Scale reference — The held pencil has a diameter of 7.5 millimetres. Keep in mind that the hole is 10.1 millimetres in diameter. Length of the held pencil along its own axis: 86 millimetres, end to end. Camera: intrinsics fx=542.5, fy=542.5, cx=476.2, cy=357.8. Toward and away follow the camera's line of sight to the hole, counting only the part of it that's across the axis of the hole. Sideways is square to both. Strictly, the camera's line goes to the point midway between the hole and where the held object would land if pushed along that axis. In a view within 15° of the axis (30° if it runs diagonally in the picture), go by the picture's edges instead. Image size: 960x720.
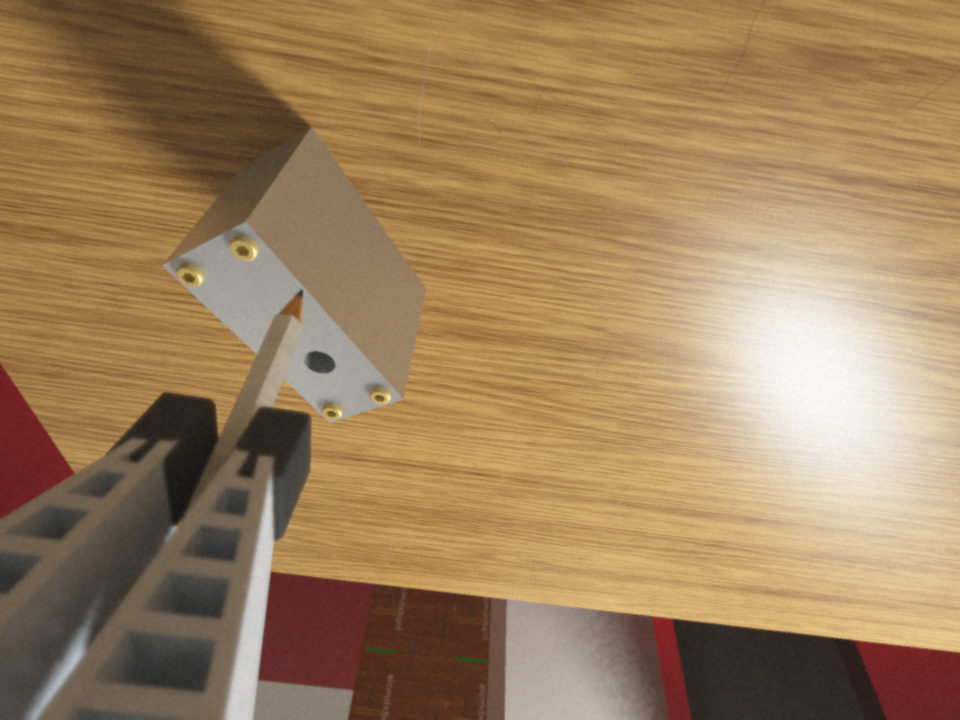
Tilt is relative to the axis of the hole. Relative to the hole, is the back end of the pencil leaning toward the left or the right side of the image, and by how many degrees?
Toward the right side, 2 degrees
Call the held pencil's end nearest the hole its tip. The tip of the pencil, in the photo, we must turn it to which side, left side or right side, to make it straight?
right
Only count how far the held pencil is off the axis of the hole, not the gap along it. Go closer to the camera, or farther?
Farther.
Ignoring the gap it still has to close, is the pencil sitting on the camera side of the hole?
Yes
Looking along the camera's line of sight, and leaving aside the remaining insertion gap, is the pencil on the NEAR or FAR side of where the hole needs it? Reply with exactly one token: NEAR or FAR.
NEAR
